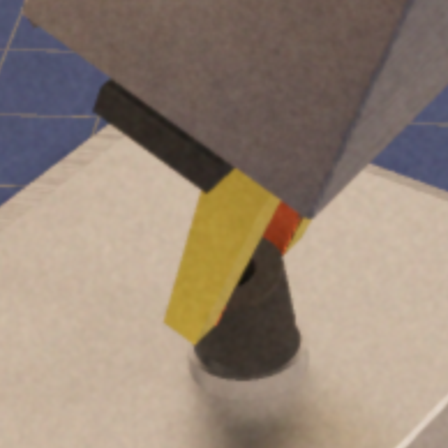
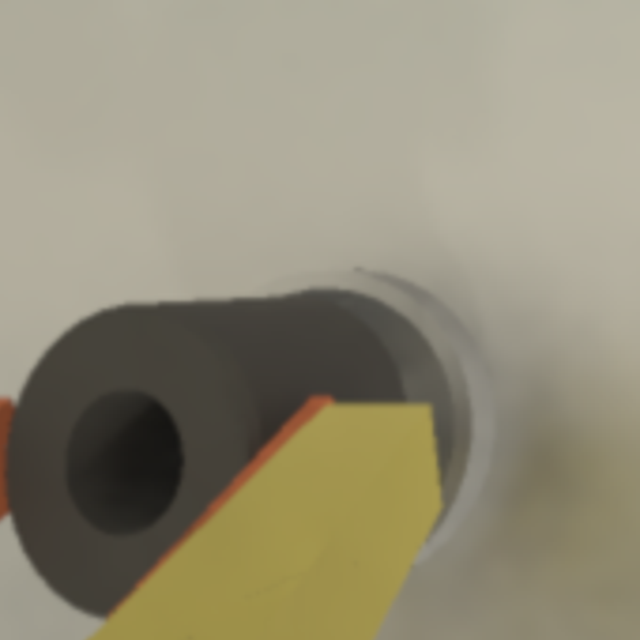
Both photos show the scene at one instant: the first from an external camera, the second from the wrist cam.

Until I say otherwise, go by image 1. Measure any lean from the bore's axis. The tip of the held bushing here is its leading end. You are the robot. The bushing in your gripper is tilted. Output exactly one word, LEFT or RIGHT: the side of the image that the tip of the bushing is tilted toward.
RIGHT

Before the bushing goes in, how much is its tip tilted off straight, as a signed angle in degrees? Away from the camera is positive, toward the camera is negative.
+10°

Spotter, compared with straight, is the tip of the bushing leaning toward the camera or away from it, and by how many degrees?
Away from the camera, 10°
